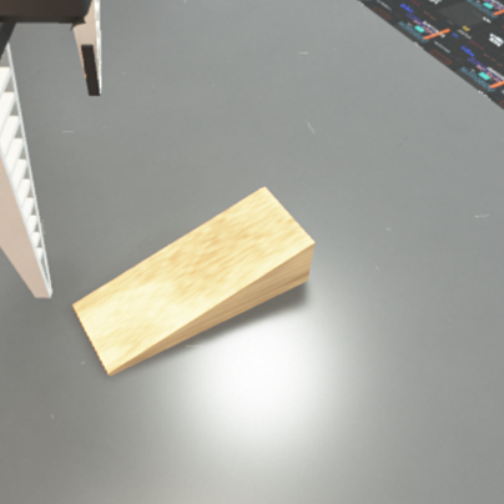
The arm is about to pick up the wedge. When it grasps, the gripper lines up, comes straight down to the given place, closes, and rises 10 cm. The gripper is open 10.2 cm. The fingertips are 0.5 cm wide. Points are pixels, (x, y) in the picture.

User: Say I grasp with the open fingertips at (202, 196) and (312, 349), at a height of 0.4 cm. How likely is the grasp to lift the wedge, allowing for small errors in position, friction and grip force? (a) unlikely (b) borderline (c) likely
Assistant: c
